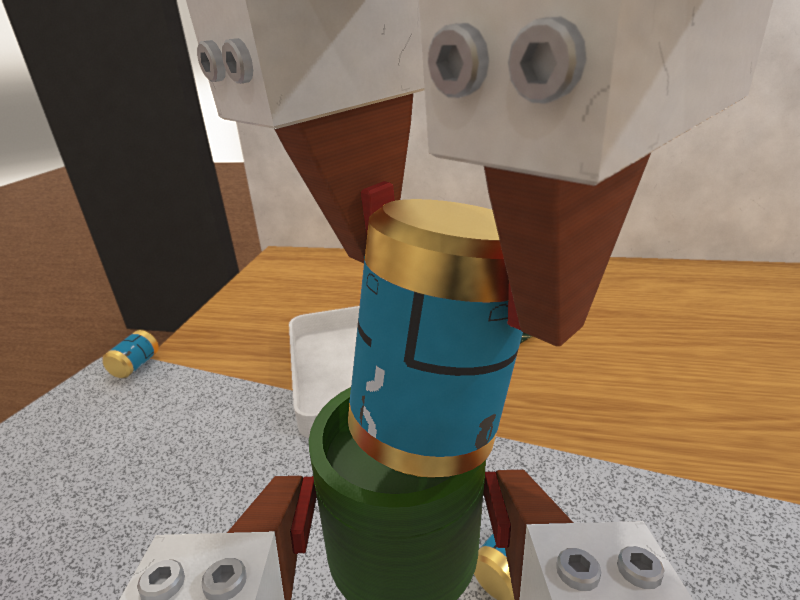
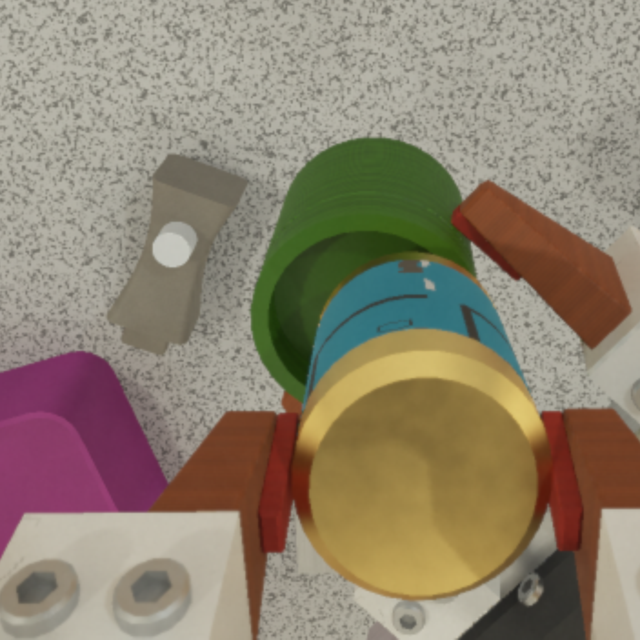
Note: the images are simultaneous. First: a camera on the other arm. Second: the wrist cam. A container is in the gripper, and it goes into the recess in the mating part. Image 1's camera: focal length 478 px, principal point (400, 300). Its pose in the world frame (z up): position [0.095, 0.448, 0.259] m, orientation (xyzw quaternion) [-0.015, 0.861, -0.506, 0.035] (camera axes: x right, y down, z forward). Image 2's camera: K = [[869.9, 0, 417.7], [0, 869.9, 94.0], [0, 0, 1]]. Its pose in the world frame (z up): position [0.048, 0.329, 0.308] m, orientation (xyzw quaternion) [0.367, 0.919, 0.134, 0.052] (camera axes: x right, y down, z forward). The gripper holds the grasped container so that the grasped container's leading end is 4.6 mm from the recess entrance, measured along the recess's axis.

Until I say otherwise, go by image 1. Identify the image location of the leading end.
(419, 431)

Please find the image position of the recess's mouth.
(397, 430)

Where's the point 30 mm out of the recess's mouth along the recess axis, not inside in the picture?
(392, 302)

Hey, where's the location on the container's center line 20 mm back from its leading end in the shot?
(436, 338)

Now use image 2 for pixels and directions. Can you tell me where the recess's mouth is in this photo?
(366, 321)

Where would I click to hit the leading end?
(409, 338)

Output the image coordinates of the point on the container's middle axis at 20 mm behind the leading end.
(414, 396)

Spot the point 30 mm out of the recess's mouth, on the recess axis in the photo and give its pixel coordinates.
(356, 449)

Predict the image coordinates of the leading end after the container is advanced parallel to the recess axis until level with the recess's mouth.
(408, 322)

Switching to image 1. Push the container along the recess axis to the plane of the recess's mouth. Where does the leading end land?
(419, 448)

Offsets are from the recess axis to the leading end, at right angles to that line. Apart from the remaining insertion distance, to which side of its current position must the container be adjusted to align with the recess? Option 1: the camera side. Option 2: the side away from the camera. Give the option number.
2

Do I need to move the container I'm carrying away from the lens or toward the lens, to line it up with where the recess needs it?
I need to move it away from the lens.

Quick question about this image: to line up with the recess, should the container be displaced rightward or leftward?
It should be displaced leftward.

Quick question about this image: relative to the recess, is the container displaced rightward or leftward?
It's displaced rightward.

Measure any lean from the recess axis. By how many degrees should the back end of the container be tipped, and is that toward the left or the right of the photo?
9°, toward the left.

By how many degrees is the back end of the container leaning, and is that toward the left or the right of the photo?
9°, toward the right.

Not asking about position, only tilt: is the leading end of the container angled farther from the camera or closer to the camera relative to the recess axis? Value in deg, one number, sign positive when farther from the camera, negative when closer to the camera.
-6

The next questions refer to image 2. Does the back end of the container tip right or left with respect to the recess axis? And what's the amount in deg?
1 degree right
